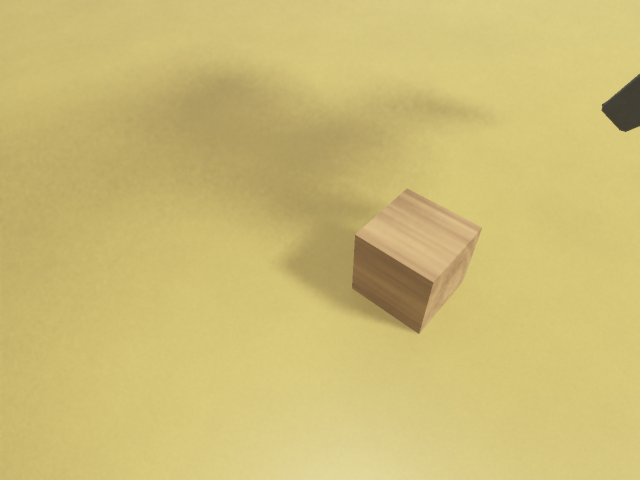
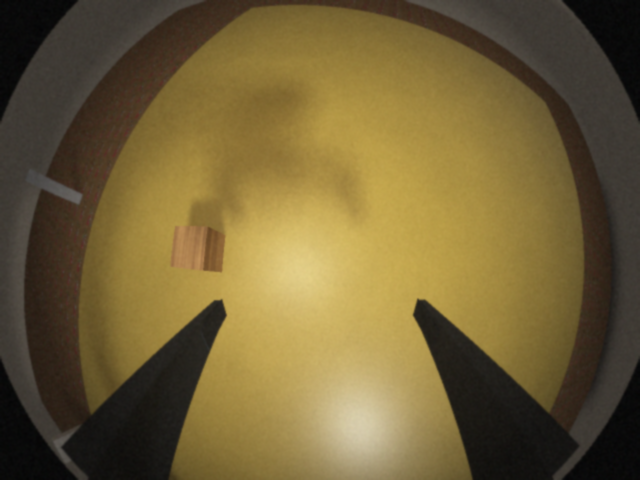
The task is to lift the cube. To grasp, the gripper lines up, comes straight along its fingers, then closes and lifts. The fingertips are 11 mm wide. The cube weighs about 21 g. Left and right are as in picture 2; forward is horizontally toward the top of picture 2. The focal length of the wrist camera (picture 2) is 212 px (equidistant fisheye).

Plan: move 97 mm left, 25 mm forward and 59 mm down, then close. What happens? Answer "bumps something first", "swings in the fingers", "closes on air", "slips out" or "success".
success
